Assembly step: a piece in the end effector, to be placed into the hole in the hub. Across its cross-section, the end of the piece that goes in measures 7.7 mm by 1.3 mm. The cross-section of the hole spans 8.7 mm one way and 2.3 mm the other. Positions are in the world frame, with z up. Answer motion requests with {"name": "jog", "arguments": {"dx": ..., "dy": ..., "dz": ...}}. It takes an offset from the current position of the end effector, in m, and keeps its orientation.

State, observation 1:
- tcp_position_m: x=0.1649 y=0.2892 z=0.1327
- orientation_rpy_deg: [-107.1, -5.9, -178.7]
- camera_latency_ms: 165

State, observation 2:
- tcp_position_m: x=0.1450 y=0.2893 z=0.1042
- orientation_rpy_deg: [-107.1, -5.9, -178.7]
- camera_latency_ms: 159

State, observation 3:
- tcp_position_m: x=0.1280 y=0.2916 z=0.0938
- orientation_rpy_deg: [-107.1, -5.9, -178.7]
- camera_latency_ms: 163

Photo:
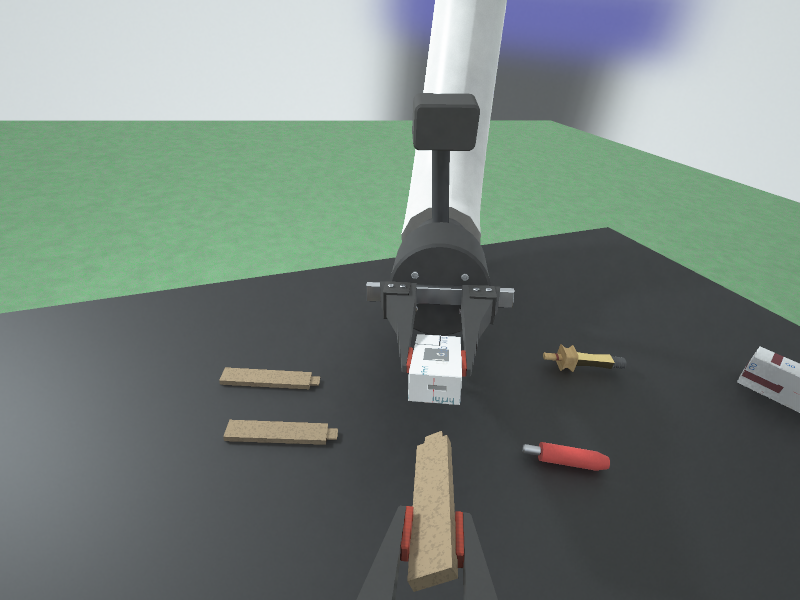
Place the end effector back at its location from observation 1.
{"name": "jog", "arguments": {"dx": 0.0369, "dy": -0.0024, "dz": 0.0389}}
